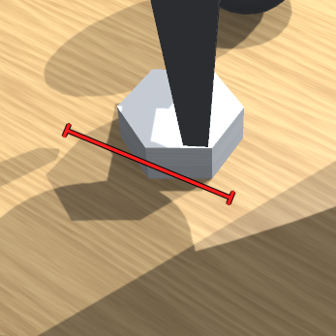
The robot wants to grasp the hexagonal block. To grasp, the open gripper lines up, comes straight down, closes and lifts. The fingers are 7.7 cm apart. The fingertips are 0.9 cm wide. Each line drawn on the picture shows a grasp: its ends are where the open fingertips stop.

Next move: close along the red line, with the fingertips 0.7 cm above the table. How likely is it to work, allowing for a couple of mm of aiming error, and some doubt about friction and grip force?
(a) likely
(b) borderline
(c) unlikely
c
